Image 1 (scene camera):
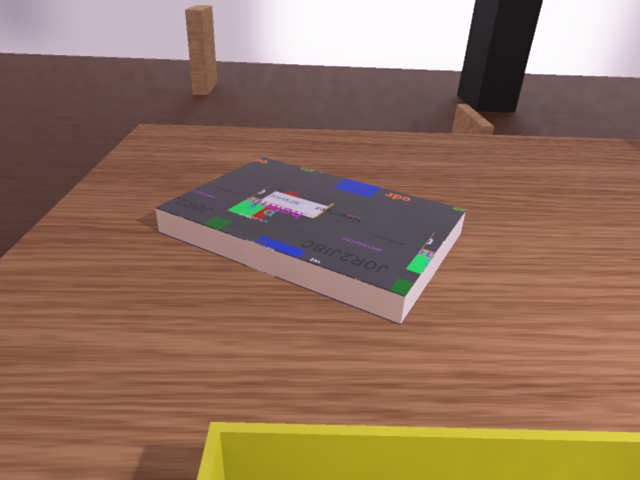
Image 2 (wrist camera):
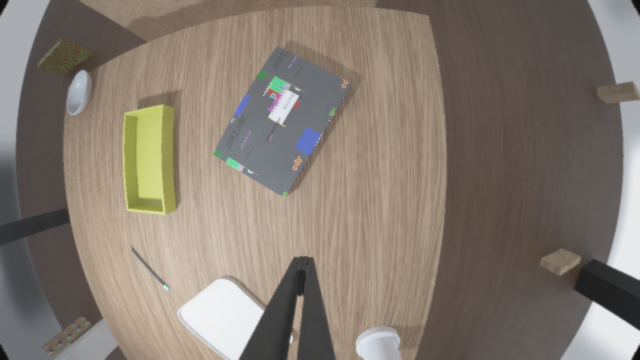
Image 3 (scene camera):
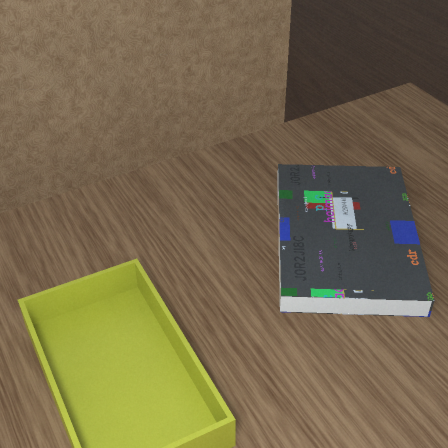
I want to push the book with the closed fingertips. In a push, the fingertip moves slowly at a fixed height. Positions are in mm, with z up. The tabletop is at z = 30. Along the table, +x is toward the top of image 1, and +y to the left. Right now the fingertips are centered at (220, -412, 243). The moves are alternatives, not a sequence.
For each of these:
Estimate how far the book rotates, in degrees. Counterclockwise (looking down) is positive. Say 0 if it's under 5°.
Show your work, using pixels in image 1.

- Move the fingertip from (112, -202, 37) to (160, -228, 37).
Center of mass: (314, 221)
Path: (177, 264) to (229, 229)
Looking along the push, its line passes 50 mm left of the center of mass.
Pushing on the left turns it clockwise.
Answer: -13

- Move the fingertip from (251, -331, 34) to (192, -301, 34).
Center of mass: (314, 221)
Path: (361, 187) to (328, 215)
The line of the push goes through the center of mass.
That leaves almost no lever to turn it.
Answer: 0

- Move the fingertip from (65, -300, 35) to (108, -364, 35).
Center of mass: (314, 221)
Path: (330, 317) to (428, 277)
Looking along the push, its line passes 93 mm right of the center of mass.
Pushing on the right turns it counterclockwise.
Answer: 24
